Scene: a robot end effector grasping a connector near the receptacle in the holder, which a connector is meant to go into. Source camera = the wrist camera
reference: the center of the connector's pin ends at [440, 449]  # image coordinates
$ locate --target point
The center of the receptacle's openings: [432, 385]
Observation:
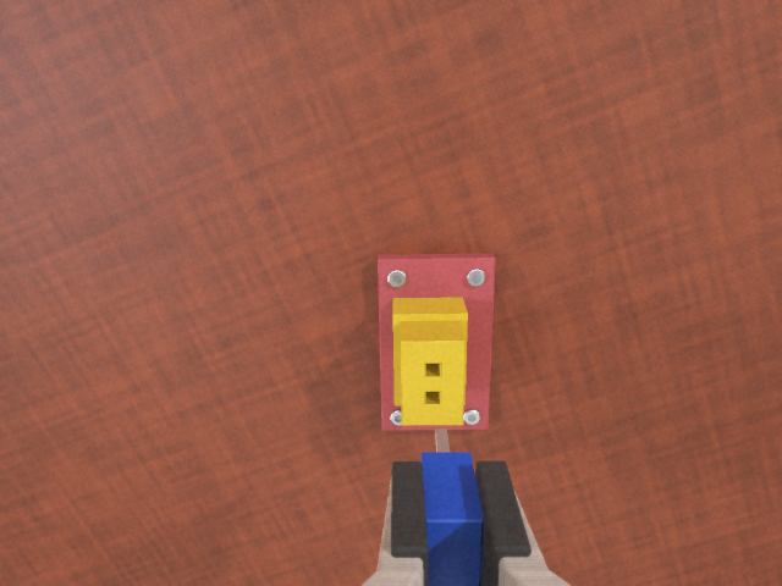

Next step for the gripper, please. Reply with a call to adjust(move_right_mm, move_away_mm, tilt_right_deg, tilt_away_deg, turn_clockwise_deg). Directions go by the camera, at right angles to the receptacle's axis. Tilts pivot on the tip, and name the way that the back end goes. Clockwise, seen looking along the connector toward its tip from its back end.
adjust(0.0, 0.0, 0, 0, 0)

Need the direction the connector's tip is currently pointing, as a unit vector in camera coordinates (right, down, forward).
[0.02, -0.33, 0.94]

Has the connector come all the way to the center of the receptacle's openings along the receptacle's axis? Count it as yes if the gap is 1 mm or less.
No

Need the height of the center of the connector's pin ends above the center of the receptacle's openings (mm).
28.5 mm

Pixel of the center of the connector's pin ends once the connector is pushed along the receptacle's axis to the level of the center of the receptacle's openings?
[433, 384]

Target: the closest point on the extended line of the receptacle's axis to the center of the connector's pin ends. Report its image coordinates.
[440, 449]
